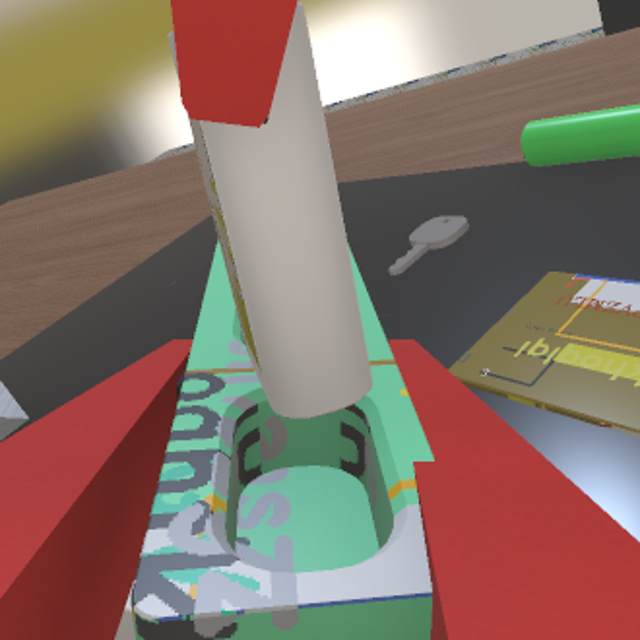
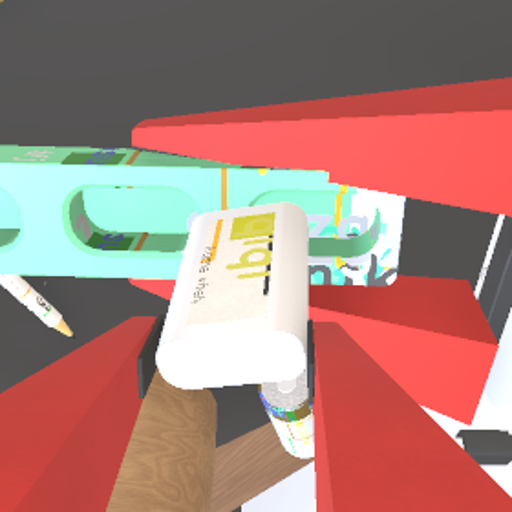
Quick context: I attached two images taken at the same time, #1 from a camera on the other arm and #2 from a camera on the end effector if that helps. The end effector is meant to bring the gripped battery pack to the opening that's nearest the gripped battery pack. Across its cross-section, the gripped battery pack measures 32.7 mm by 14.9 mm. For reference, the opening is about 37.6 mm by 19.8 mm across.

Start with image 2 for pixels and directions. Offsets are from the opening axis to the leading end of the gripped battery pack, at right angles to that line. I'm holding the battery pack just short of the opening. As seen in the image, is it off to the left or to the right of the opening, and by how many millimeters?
To the left, 18.3 mm
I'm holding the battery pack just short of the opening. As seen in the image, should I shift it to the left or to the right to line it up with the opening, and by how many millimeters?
To the right, 18.3 mm
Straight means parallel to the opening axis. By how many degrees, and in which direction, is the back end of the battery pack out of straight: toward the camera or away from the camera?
10°, away from the camera
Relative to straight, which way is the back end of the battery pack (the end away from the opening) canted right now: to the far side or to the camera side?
Far side
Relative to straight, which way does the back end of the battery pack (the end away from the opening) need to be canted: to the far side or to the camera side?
Camera side
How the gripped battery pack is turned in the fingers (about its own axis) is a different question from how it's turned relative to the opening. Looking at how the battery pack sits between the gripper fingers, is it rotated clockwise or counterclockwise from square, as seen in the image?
Counterclockwise
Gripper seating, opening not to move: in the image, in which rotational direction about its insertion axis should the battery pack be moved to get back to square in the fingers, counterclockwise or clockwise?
Clockwise
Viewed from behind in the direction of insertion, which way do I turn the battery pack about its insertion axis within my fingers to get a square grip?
Clockwise
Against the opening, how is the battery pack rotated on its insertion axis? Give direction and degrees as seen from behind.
Anticlockwise 11°
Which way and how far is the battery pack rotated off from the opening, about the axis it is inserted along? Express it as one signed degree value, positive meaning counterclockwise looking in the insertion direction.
+11°
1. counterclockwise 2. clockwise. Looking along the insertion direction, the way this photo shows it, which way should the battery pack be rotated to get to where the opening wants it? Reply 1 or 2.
2
